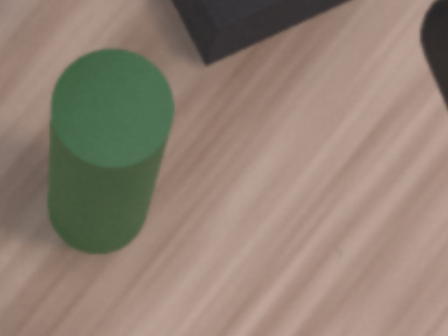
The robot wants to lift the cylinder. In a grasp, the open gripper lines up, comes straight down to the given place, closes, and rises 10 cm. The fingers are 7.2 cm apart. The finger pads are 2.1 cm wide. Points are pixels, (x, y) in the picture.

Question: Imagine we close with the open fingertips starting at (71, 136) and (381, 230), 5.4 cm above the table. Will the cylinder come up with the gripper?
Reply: No
